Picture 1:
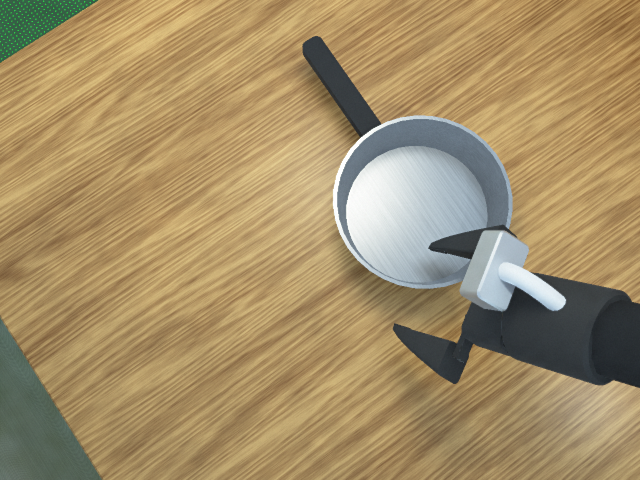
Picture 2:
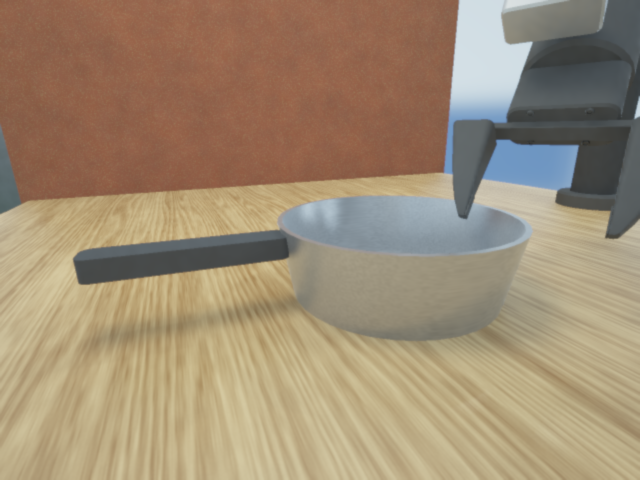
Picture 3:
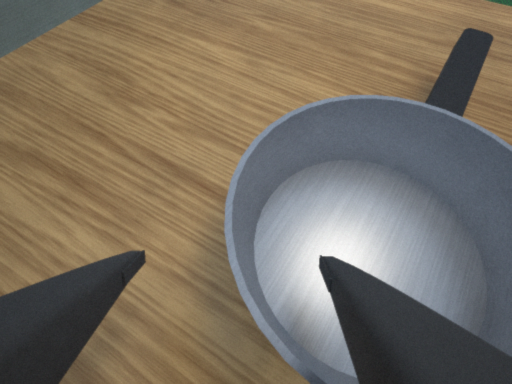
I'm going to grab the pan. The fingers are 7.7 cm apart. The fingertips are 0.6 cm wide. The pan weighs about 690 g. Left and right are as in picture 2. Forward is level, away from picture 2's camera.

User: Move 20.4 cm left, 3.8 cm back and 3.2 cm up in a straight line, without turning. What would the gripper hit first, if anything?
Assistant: Nothing
